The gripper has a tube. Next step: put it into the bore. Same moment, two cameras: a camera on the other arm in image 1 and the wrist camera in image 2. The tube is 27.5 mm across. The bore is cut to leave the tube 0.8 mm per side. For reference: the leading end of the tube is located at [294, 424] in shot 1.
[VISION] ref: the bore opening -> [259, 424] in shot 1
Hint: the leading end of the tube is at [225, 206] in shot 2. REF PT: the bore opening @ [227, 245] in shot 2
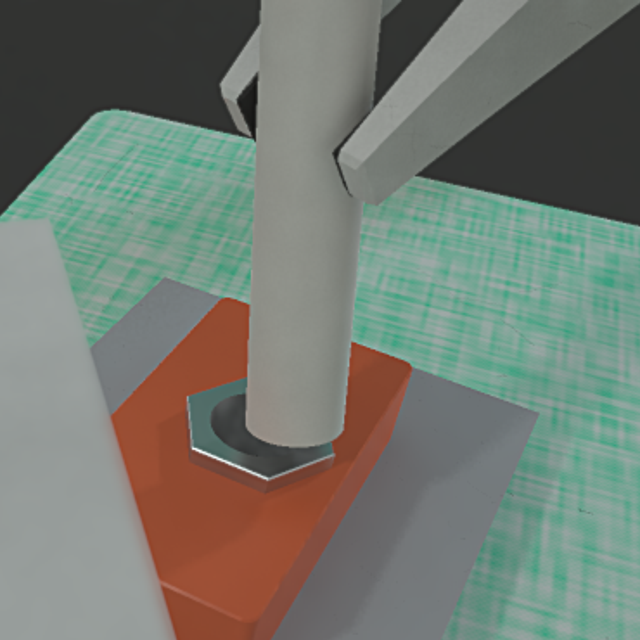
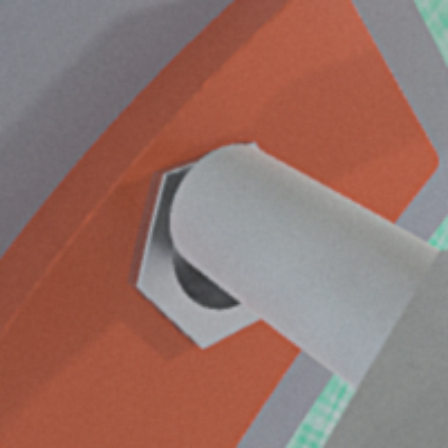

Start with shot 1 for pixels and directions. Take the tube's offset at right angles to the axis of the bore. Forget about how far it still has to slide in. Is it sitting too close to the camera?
Yes
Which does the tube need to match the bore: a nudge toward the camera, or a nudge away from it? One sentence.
It needs a nudge away from the camera.
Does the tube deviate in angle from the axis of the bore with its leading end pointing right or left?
Right
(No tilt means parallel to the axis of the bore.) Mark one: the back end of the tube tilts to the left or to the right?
left
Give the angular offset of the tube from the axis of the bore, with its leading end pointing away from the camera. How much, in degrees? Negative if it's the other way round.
-11
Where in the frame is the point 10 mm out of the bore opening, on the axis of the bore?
[264, 397]
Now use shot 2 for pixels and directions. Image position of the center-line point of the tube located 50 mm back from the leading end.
[380, 308]
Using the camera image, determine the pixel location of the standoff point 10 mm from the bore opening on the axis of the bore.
[251, 252]
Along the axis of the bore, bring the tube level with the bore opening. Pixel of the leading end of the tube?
[208, 203]
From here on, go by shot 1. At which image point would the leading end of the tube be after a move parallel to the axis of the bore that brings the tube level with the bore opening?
[289, 443]
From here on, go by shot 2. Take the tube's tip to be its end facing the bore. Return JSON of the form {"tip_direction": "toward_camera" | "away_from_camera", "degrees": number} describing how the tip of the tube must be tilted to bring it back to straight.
{"tip_direction": "away_from_camera", "degrees": 6}
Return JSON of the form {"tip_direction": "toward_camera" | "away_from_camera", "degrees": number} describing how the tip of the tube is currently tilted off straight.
{"tip_direction": "toward_camera", "degrees": 6}
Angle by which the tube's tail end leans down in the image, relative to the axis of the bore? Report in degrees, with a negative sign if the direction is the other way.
12
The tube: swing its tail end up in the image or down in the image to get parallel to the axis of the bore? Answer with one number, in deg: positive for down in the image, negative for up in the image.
-12
